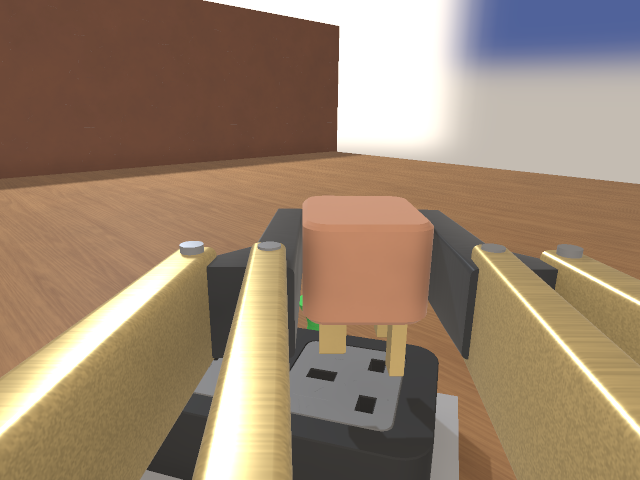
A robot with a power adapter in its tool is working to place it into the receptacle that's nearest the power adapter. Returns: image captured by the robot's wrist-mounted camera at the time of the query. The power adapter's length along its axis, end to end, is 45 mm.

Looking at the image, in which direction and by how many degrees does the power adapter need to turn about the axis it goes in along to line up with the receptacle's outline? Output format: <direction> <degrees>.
clockwise 18
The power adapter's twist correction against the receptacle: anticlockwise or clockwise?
The twist correction is clockwise.
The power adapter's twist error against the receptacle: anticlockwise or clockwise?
The twist error is anticlockwise.
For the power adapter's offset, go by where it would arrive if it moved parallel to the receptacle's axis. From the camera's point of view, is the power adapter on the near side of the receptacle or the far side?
The near side.
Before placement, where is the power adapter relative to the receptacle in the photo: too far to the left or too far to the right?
It's too far to the right.
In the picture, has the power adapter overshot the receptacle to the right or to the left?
It has overshot to the right.
